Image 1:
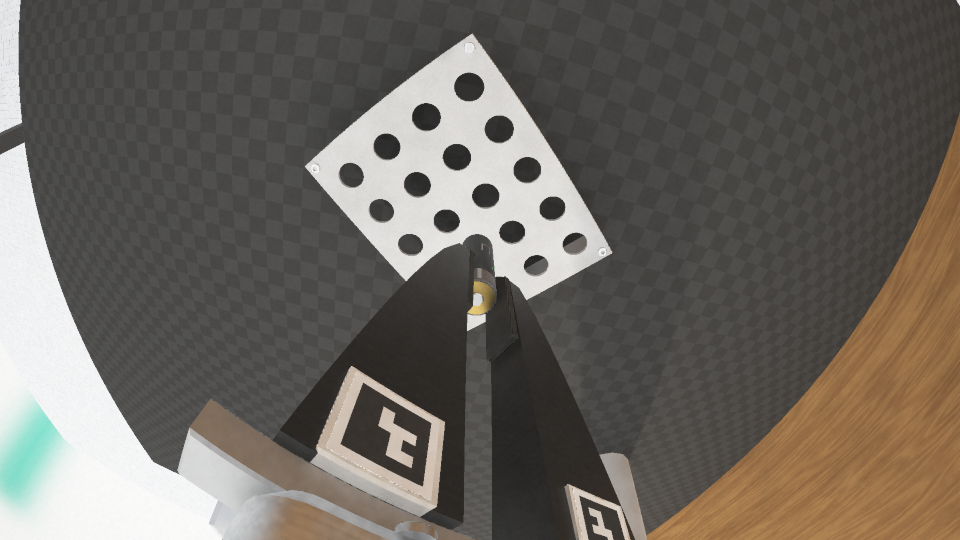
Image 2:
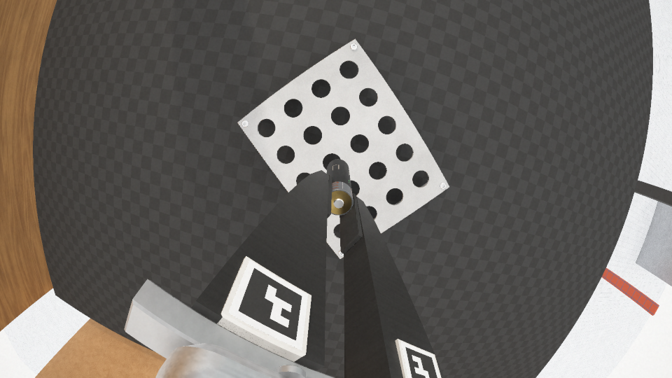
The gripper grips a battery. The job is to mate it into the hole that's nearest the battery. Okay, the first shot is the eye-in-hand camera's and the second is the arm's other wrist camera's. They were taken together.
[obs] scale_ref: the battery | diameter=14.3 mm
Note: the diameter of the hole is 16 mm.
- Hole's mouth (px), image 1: (485, 196)
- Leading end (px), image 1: (477, 248)
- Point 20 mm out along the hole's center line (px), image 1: (485, 209)
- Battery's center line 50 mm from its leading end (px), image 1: (476, 298)
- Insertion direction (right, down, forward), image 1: [0.02, -0.53, 0.85]
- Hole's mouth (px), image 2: (332, 162)
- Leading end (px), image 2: (338, 169)
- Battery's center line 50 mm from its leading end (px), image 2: (338, 202)
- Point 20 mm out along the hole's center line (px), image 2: (332, 166)
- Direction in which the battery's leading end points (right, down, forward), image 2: [0.00, -0.39, 0.92]
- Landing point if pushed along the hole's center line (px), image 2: (336, 157)
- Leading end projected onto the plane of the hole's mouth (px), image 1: (479, 203)

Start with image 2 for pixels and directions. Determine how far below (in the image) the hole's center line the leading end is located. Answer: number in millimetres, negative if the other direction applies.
-4.2

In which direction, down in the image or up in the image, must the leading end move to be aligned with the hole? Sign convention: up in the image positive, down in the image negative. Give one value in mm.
-4.2

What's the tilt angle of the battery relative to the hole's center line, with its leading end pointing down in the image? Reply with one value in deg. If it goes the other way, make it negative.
-8.8

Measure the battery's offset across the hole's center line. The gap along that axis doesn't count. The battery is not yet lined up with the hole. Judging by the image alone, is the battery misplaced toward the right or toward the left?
Toward the right
